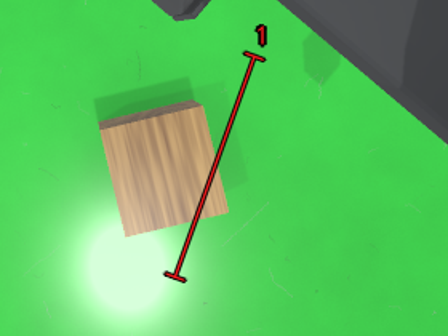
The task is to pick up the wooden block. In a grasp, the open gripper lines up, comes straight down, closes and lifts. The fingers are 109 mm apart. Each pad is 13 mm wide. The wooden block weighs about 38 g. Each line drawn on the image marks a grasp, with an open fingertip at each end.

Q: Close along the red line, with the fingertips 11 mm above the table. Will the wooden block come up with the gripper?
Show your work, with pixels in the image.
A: Open fingertips: (175, 277) and (254, 56)
Way in: clear.
The fingers overlap it by 17 mm from their tips.
They meet a corner or a slope.
That's too steep for friction to hold.
Answer: No
